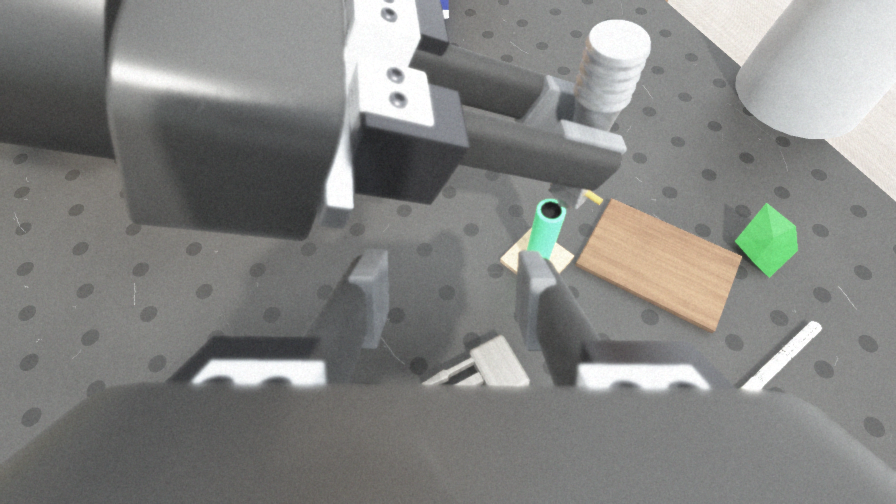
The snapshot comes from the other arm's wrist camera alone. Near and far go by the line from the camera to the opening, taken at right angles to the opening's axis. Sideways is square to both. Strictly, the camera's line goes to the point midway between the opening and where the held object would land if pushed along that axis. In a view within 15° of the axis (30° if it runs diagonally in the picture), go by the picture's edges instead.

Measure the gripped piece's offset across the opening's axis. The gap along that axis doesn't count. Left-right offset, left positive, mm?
-4.7 mm
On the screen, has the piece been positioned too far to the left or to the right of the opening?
It has been positioned too far to the right.
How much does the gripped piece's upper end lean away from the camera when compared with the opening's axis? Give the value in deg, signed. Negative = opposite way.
-0.2
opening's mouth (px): (551,210)
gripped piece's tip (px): (566,201)
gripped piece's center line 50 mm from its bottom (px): (597,107)
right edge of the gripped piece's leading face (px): (575,203)
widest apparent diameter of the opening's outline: 21 px
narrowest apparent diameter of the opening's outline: 17 px
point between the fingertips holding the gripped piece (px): (595,140)
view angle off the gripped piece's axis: 36.5 deg
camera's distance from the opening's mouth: 20.2 cm
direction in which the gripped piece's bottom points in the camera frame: [0.02, 0.48, 0.88]
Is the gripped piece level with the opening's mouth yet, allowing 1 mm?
no
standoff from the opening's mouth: 9.3 mm
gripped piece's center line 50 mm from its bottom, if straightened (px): (597,107)
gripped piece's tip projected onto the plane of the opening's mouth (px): (561,213)
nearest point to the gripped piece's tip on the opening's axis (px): (555,197)
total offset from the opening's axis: 4.7 mm
